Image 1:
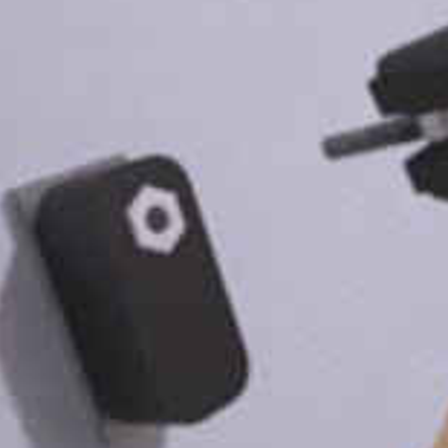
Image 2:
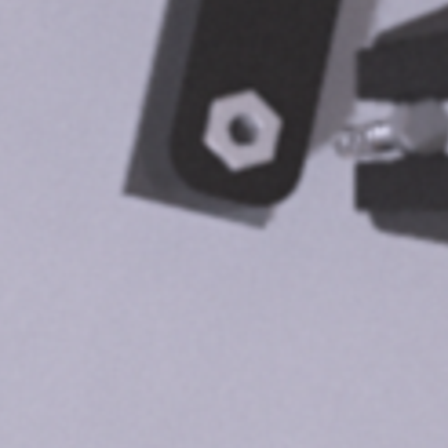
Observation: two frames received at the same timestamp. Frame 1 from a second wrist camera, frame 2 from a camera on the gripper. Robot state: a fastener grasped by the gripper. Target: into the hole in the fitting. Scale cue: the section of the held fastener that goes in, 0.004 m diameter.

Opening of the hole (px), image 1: (158, 219)
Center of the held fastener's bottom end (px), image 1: (329, 148)
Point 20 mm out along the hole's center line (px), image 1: (231, 205)
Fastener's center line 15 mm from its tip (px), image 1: (405, 130)
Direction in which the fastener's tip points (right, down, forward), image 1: [-0.77, 0.12, 0.63]
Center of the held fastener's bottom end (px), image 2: (345, 143)
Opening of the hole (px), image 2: (244, 129)
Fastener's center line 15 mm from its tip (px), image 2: (395, 134)
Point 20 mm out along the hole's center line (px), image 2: (286, 118)
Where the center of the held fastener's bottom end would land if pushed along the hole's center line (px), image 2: (238, 164)
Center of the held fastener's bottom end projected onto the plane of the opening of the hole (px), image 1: (146, 190)

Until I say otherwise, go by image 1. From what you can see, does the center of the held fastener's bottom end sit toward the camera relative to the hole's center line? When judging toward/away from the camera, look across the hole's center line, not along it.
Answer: Yes

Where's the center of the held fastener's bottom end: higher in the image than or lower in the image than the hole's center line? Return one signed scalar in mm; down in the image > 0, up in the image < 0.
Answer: -5.6

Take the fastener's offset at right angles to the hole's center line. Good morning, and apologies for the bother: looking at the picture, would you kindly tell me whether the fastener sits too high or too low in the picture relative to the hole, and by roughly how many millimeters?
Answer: Too high, by 5.6 mm
